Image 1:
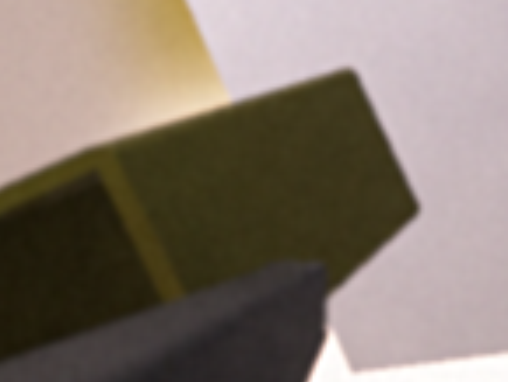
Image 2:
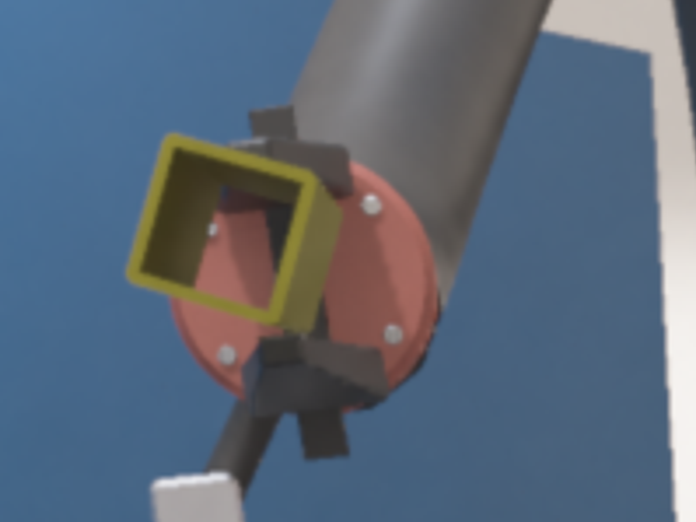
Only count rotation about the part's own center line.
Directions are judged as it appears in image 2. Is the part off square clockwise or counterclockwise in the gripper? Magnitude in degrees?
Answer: clockwise, 24.2°

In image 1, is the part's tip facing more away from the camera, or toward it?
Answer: away

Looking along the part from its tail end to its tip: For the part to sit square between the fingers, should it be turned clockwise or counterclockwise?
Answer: clockwise
